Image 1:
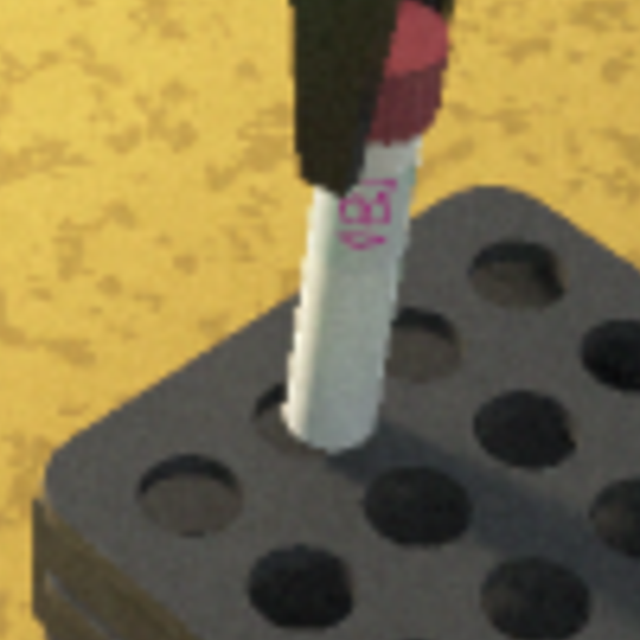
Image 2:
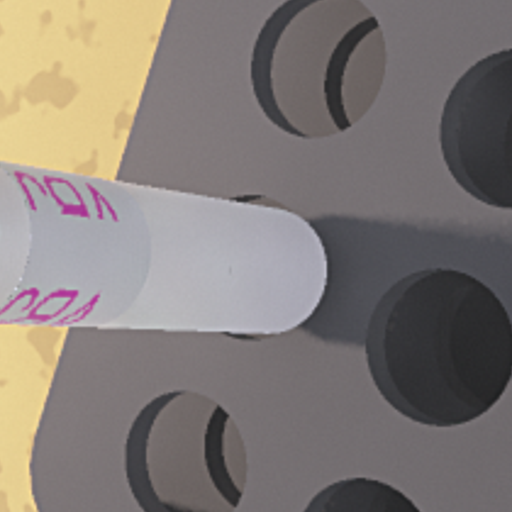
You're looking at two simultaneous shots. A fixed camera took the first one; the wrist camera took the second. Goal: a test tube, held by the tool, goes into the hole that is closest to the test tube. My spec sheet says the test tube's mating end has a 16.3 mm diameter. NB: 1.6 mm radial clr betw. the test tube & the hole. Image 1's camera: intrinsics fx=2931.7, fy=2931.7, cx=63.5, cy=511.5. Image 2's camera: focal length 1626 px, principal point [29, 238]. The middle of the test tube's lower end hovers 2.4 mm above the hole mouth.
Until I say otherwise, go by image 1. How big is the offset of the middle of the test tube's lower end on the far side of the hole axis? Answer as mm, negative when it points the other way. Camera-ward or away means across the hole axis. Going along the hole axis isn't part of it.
-2.2
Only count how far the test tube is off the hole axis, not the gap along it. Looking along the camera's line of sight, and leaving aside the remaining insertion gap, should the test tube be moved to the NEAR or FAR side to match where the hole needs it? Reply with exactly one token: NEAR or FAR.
FAR
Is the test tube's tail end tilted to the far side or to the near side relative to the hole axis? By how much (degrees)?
far side, 1°
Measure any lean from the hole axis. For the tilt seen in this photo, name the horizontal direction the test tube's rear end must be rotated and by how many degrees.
Left, 2°
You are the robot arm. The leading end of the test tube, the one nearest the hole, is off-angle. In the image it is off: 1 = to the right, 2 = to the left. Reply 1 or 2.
2
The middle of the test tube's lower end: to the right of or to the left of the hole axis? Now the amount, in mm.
right, 4.4 mm
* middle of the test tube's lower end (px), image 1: [329, 420]
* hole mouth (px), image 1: [305, 418]
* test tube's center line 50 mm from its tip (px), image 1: [360, 214]
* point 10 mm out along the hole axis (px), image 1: [309, 380]
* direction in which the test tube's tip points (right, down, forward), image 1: [-0.04, 0.67, 0.74]
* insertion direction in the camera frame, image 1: [0.00, 0.66, 0.75]
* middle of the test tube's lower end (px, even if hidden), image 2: [272, 271]
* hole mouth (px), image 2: [249, 267]
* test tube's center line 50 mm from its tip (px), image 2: [54, 248]
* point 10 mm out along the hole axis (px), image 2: [211, 266]
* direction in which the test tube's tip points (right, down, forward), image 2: [0.58, 0.06, 0.81]
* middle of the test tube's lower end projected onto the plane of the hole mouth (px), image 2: [281, 271]
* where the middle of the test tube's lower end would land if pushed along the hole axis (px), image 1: [328, 429]
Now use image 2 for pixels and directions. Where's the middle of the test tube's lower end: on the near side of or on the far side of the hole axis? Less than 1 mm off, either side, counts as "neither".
near side
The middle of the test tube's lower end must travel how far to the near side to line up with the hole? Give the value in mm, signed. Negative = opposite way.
-4.9
